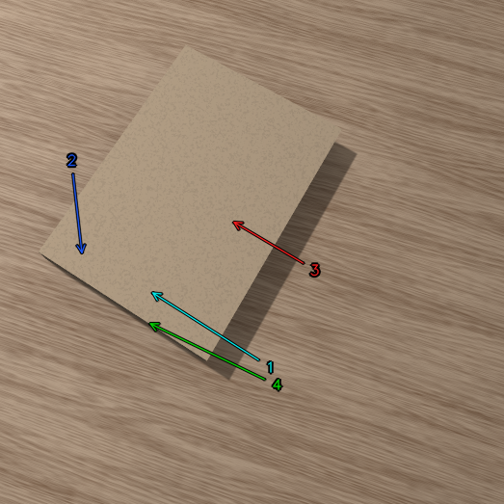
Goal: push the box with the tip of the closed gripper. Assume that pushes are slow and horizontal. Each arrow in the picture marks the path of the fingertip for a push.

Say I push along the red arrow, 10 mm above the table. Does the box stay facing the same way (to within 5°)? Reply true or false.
true

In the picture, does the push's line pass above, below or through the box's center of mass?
Through it

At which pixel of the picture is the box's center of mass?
(193, 193)

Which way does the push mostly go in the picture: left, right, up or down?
left

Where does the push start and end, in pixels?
From (303, 263) to (234, 222)
